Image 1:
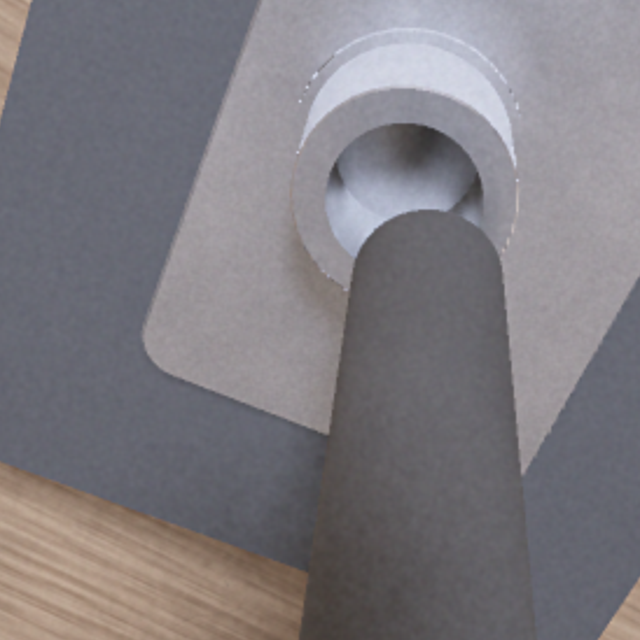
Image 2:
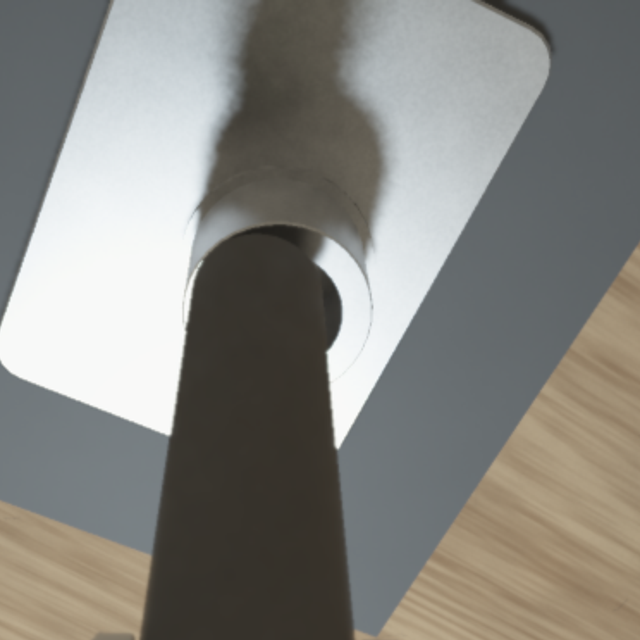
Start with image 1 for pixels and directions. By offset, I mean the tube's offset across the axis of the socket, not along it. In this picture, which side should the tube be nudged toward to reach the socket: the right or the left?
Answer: It should be nudged toward the left.
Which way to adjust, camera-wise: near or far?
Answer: Near.
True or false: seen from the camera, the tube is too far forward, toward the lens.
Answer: False
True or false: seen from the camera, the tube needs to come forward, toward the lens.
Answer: True
